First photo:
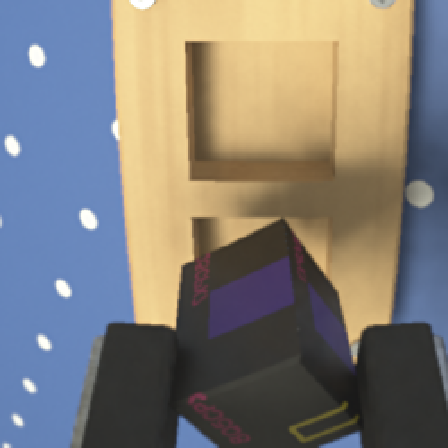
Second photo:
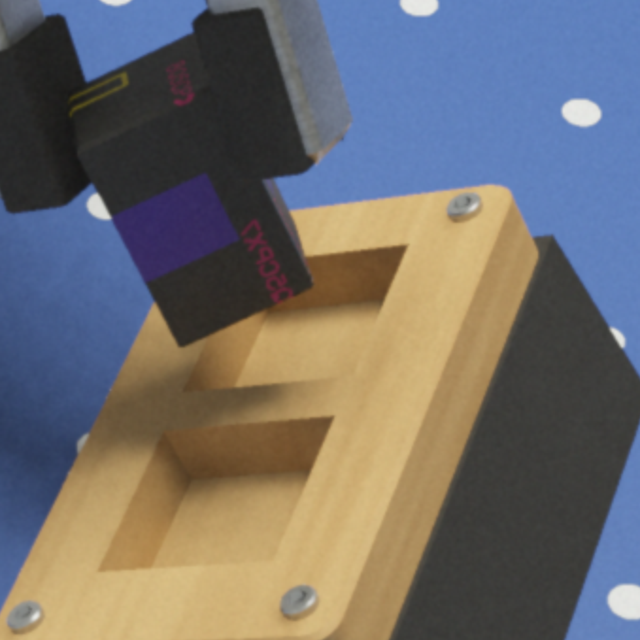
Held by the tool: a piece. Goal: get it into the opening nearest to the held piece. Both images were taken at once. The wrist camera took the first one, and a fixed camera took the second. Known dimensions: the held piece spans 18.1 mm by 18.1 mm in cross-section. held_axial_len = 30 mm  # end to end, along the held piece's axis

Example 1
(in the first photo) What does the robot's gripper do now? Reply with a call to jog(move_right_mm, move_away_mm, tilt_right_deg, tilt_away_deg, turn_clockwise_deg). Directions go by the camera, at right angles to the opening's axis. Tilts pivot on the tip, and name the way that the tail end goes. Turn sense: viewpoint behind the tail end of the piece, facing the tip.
jog(0.2, 7.5, -3, -6, 30)
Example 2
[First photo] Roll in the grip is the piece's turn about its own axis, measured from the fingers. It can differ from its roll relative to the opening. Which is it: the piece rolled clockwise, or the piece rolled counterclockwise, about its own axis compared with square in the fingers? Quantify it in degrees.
30° counterclockwise
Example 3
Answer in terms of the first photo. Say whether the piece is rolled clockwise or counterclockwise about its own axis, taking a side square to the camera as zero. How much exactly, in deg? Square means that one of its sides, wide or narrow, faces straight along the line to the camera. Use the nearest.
28° counterclockwise
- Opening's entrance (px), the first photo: (262, 275)
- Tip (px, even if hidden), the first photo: (261, 277)
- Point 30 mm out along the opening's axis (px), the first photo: (260, 386)
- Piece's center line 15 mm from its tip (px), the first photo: (265, 342)
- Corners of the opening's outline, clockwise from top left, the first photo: (191, 216), (333, 216), (327, 326), (197, 326)
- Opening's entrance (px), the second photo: (295, 317)
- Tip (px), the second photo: (239, 287)
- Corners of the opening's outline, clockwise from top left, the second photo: (243, 263), (409, 243), (352, 375), (182, 392)
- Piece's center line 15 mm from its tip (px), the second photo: (189, 188)
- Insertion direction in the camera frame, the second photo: [0.43, 0.70, 0.57]
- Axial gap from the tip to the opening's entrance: 12.0 mm
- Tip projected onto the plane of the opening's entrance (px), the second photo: (277, 358)
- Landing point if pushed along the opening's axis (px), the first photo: (261, 240)
